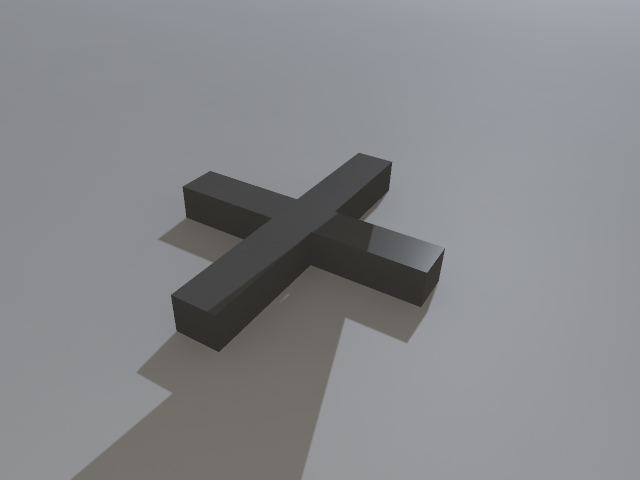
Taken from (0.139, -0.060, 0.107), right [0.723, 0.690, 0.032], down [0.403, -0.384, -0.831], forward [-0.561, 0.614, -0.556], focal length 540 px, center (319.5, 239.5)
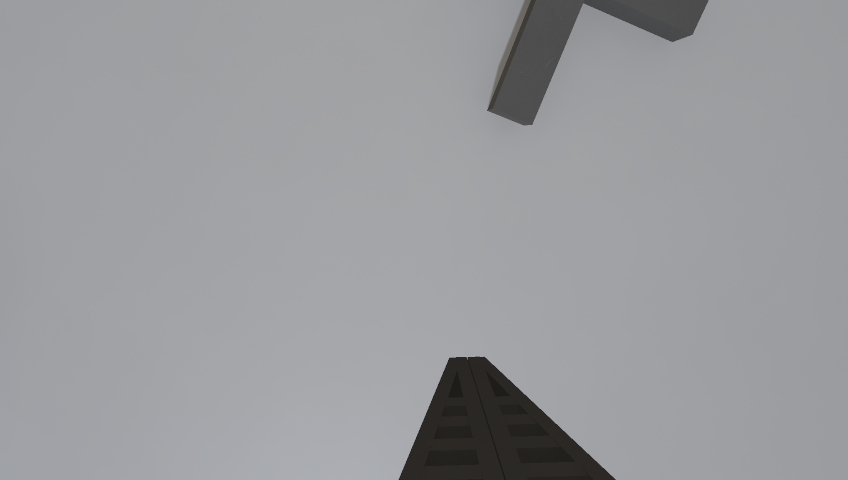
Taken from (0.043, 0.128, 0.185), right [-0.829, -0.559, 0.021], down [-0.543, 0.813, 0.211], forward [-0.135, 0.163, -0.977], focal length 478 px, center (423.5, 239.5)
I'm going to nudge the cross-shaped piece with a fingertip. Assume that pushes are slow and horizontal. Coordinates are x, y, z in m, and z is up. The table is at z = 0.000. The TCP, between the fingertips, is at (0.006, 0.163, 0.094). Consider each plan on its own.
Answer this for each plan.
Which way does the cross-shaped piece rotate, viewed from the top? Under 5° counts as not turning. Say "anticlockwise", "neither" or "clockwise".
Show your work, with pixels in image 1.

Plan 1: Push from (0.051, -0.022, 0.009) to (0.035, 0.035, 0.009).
Center of mass: (303, 231)
Path: (150, 371) to (279, 248)
The line of the push goes through the center of mass.
That leaves almost no lever to turn it.
Answer: neither

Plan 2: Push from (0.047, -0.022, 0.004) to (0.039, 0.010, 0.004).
Center of mass: (303, 231)
Path: (141, 375) to (226, 302)
Looking along the push, its line passes 0.001 m left of the center of mass.
That leaves almost no lever to turn it.
Answer: neither

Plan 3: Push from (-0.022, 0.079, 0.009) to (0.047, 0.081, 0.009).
Center of mass: (303, 231)
Path: (263, 152) to (396, 211)
Looking along the push, its line passes 0.030 m left of the center of mass.
Pushing on the left turns it clockwise.
Answer: clockwise

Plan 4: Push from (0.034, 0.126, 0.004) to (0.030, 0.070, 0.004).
Center of mass: (303, 231)
Path: (436, 173) to (341, 216)
Looking along the push, its line passes 0.001 m right of the center of mass.
The fingertip meets that side 73° from head-on, so it slides along it, and the force ends up right of the center of mass.
That turns it counterclockwise.
Answer: anticlockwise

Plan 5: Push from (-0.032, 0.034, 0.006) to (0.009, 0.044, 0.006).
Center of mass: (303, 231)
Path: (161, 185) to (249, 215)
The line of the push goes through the center of mass.
That leaves almost no lever to turn it.
Answer: neither
